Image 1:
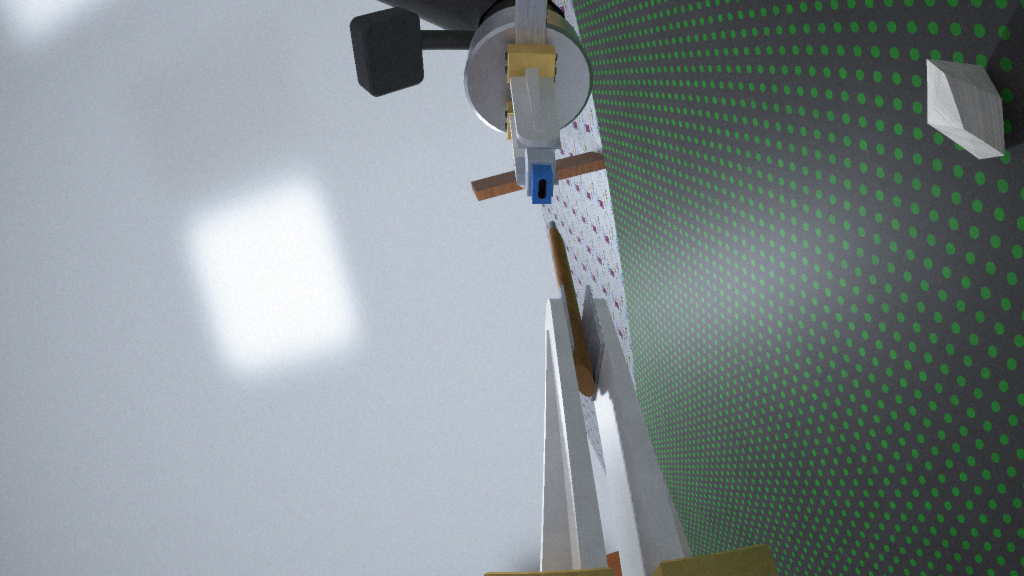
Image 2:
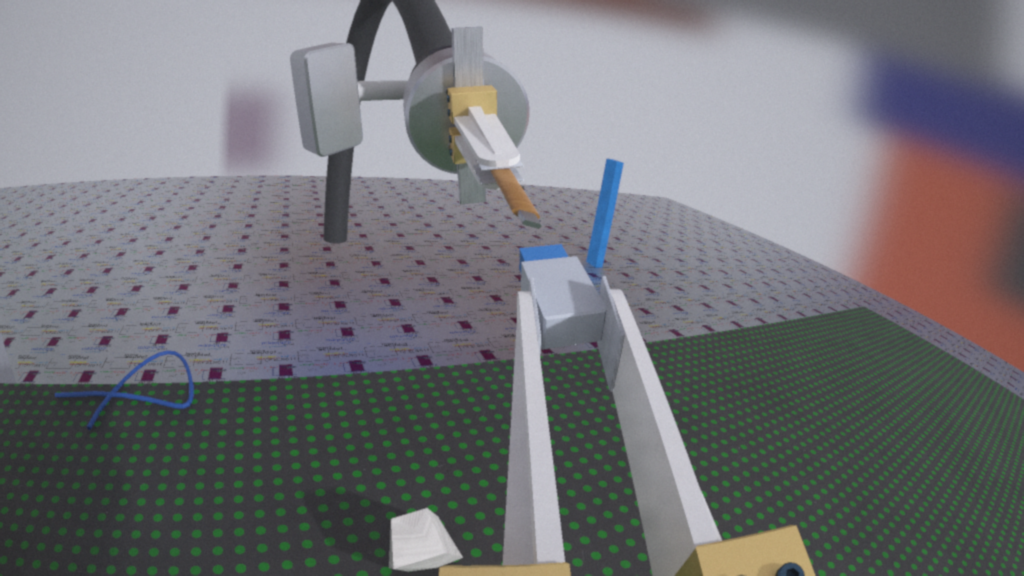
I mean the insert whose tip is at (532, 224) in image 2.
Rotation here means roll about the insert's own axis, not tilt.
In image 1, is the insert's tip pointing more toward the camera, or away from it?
Away
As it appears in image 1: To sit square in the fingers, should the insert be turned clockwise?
Yes
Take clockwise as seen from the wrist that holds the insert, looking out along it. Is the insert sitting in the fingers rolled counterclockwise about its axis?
Yes
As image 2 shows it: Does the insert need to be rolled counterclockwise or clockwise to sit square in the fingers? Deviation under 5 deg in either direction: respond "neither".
Counterclockwise
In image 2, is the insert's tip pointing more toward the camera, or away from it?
Toward
